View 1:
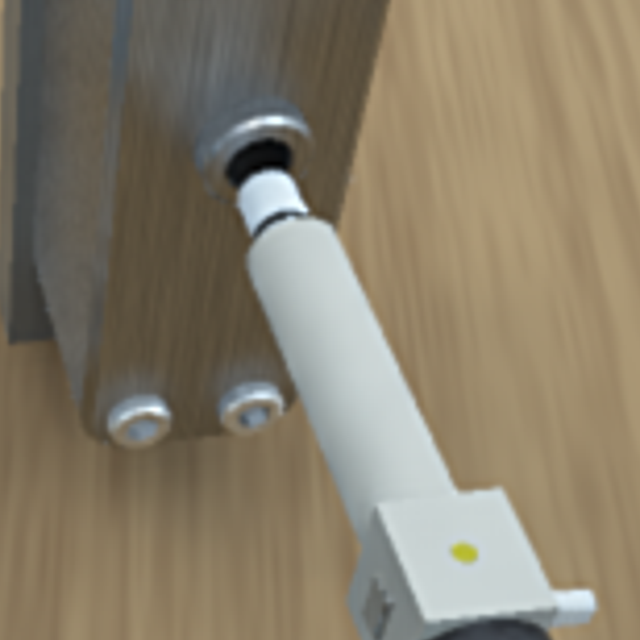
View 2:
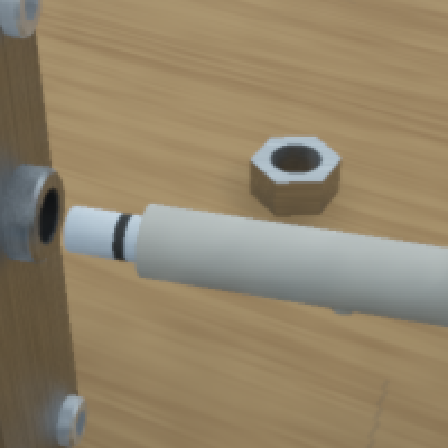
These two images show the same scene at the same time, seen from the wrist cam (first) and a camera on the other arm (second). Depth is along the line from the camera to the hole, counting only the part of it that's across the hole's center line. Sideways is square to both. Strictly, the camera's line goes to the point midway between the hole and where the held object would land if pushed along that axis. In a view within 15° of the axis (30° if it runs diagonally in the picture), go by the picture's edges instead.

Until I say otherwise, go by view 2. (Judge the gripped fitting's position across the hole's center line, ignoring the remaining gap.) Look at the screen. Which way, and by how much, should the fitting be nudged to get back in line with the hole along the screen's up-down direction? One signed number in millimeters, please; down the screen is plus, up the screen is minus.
-0.9 mm
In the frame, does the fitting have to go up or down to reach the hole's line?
It has to go up in the frame.
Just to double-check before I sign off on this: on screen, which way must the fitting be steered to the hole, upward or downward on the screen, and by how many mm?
Upward, 0.9 mm
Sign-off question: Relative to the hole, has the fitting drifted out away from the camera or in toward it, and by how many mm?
Out away from the camera, 0.8 mm
